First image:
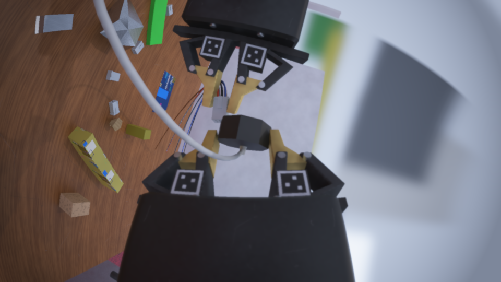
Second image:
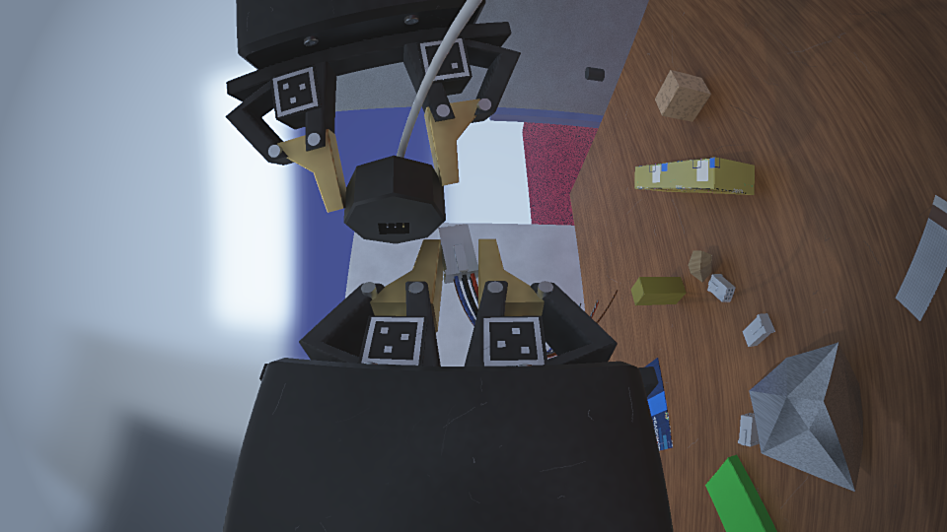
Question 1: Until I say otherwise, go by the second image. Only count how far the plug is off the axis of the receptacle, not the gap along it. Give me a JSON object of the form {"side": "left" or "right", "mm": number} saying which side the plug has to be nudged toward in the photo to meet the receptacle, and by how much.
{"side": "left", "mm": 21.7}
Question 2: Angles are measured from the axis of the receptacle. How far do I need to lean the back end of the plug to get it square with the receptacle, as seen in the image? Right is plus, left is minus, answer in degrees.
-7°
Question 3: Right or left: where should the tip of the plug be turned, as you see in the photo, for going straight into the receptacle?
right
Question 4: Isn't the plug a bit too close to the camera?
No
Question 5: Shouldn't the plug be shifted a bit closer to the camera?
Yes
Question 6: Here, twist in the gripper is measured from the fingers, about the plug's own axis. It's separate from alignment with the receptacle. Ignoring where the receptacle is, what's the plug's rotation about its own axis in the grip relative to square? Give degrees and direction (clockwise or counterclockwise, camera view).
9° clockwise
